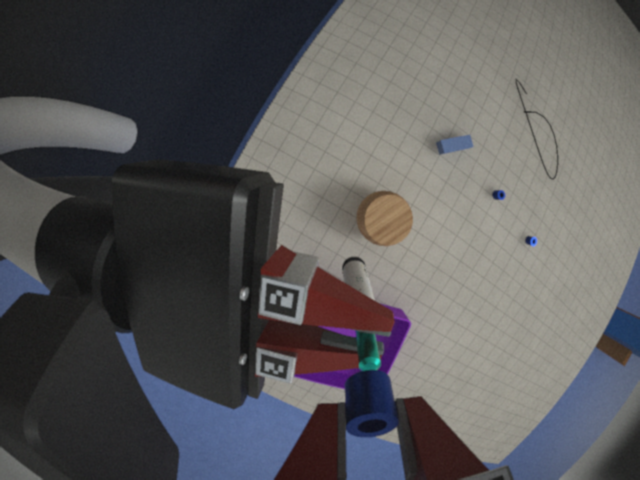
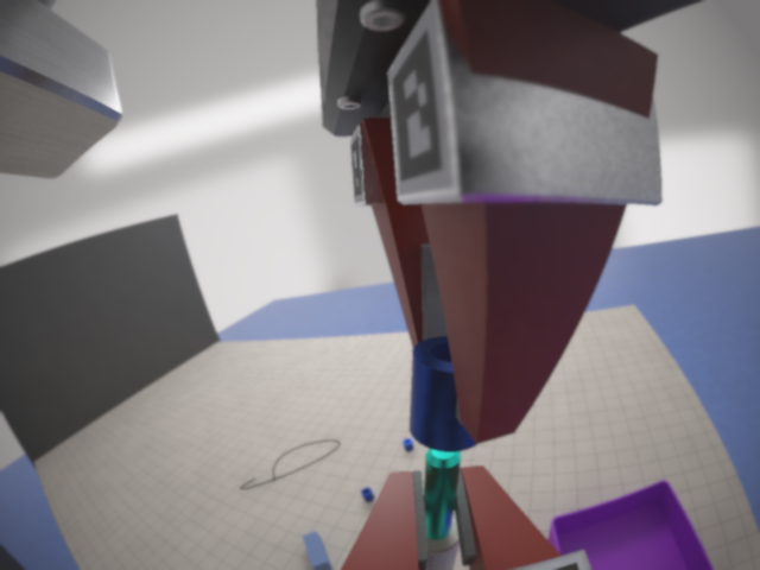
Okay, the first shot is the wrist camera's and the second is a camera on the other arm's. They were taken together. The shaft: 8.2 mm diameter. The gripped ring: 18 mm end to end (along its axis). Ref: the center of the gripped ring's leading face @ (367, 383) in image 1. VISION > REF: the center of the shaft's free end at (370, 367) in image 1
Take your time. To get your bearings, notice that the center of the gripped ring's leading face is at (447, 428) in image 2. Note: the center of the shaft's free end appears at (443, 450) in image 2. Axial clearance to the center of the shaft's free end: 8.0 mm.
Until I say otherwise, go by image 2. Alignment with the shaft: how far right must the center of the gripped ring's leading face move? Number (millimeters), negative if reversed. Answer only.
-0.5
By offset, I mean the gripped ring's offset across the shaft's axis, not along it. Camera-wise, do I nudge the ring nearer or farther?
farther
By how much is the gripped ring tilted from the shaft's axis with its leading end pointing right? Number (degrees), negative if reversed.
-3
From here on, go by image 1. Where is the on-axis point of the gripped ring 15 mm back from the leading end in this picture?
(371, 419)
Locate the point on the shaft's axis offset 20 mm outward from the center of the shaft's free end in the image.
(376, 410)
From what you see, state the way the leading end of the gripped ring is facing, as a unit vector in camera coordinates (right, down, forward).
[0.06, -0.38, 0.92]
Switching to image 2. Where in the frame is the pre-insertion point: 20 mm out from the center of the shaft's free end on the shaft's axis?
(447, 375)
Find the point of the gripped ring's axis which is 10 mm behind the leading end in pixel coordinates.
(452, 387)
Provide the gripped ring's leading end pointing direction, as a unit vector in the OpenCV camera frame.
[0.02, 0.98, 0.22]
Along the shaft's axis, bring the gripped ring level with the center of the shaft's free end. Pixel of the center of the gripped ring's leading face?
(445, 455)
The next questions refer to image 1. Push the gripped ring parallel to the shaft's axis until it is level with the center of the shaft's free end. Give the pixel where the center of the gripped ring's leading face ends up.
(365, 367)
